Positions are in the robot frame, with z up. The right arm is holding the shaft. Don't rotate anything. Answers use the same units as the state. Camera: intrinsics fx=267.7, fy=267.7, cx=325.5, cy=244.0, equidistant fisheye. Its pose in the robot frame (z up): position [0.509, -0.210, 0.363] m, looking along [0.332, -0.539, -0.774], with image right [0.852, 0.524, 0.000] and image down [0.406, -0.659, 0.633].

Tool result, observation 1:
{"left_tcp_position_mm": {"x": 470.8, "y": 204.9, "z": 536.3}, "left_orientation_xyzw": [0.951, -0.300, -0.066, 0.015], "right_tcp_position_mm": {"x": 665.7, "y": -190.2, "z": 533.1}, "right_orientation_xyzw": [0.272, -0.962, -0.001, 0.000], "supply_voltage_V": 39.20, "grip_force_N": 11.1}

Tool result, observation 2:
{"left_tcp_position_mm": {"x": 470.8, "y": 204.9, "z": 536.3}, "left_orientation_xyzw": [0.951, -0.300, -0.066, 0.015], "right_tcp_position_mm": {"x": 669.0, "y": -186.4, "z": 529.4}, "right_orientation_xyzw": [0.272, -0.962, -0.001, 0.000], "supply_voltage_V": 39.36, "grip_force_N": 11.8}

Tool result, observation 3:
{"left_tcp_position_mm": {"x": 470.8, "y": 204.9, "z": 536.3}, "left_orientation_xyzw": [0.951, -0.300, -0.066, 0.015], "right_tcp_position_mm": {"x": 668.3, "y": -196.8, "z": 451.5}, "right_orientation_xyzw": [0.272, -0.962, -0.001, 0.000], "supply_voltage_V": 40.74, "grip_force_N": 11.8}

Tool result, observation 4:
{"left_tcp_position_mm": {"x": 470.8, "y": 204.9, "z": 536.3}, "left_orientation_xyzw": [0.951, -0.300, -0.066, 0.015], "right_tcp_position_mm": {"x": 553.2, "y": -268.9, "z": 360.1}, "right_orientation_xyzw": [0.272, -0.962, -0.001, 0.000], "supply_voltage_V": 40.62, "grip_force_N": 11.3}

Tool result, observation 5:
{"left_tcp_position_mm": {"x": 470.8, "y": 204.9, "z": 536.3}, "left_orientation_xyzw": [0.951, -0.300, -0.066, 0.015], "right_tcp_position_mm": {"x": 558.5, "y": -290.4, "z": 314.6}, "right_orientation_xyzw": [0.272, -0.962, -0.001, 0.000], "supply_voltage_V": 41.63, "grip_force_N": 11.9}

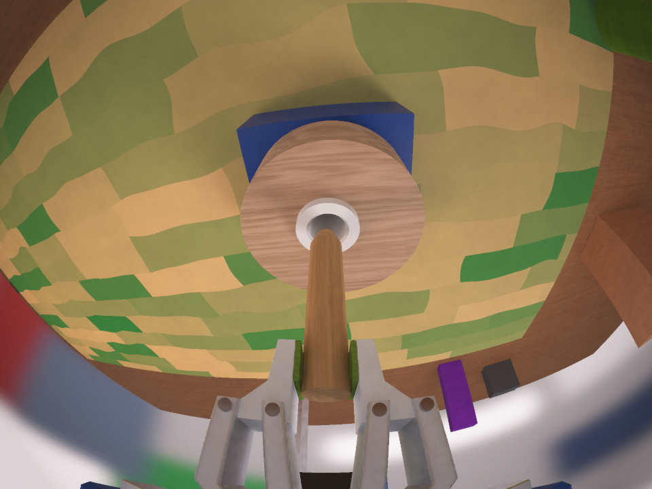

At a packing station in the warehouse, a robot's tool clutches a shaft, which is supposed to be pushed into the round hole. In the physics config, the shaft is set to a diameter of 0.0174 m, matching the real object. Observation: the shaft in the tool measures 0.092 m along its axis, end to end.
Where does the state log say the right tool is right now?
{"x": 558.5, "y": -290.4, "z": 314.6}

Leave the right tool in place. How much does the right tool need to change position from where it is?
{"x": 0.0, "y": 0.0, "z": 0.0}
